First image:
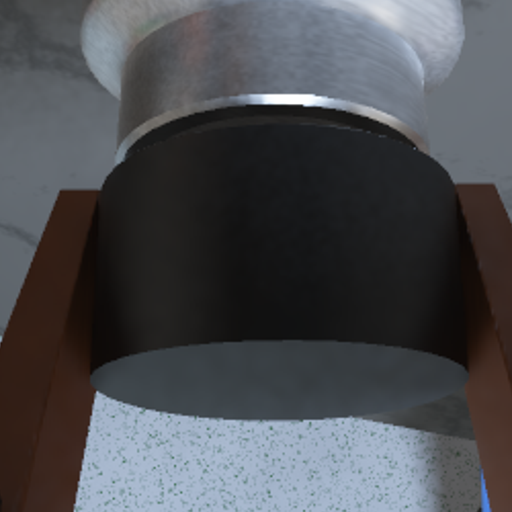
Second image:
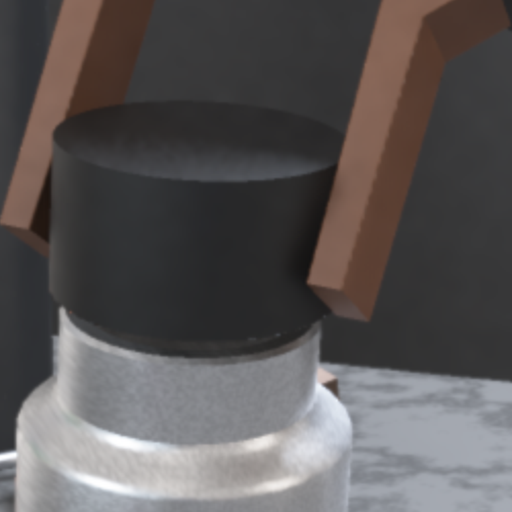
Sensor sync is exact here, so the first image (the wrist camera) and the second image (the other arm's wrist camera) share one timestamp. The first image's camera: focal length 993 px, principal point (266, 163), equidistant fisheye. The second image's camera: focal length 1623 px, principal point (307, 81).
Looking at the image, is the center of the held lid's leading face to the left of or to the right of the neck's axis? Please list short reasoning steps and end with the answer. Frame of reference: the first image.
Leading end at (277, 202), neck at (272, 175)
Gap along the axis ≈ 3.9 mm
Pushed straight on, it lands at (277, 175)
Its miss has a component of 4.7 px right
Scale that way ≈ 7.48 px/mm
Offset = 4.7 / 7.48 = 0.6 mm
So: Right
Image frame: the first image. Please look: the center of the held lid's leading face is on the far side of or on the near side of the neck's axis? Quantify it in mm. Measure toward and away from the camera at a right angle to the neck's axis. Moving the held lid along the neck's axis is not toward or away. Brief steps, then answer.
The first image: leading end at (277, 202), neck at (272, 175)
The second image: leading end at (195, 286), neck at (191, 308)
Let g be the gap along the axis, d the offset away from the first image's camera, and s the offset to the right in the first image
s ≈ 0.6 mm
In the first image it looks 3.6 mm out along the axis: 0.91 g + 0.41 d = 3.6
In the second image it looks 3.5 mm out along the axis: 0.93 g - 0.33 d - 0.15 s = 3.5
Solving: g = 3.9 mm, d = 0.1 mm
So: Far side, 0.1 mm
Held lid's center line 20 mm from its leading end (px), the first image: (279, 350)
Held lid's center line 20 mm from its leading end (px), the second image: (201, 167)
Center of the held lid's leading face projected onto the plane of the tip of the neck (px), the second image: (194, 309)
